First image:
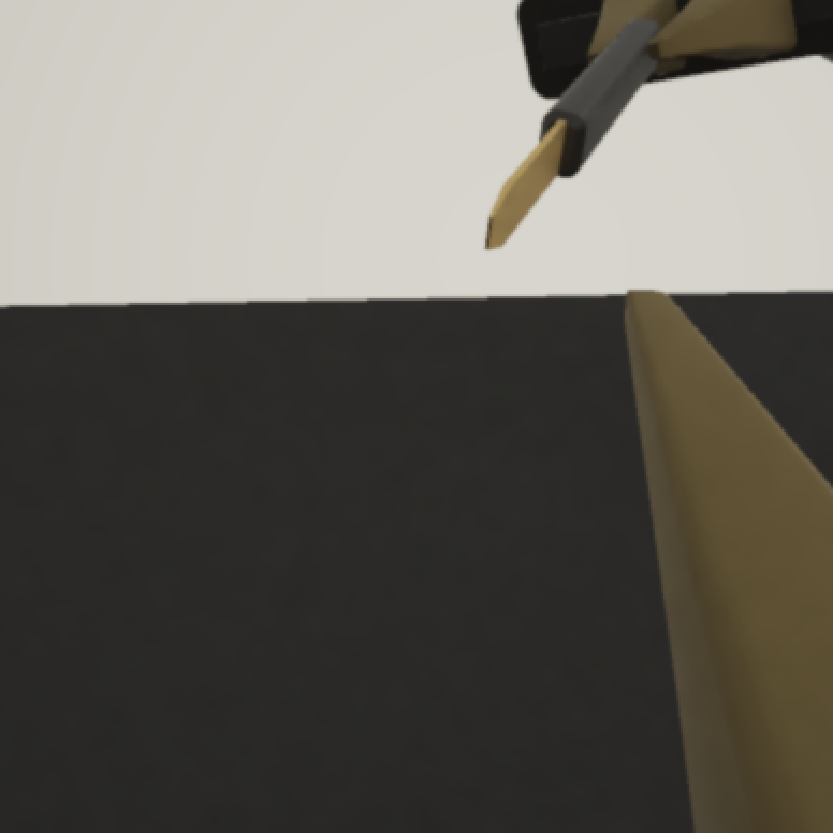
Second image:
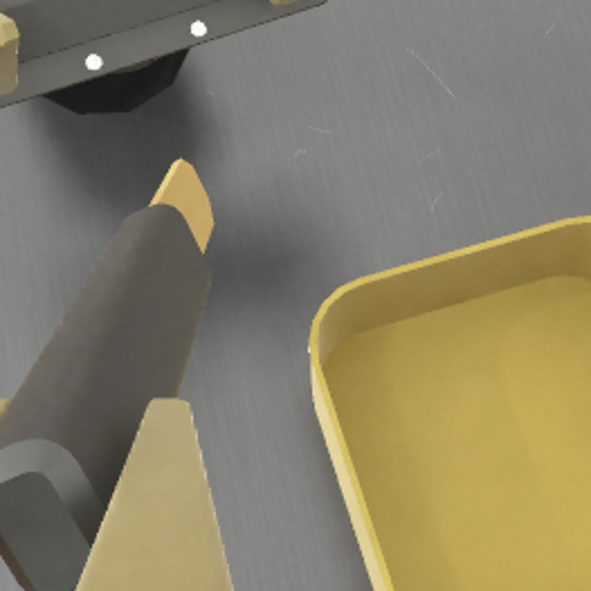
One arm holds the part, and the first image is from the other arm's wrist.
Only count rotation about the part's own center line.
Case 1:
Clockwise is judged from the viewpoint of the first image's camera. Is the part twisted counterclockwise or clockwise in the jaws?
Clockwise

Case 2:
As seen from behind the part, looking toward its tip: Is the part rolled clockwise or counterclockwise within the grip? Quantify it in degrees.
24° counterclockwise

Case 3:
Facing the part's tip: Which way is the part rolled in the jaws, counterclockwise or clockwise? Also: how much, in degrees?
24° clockwise
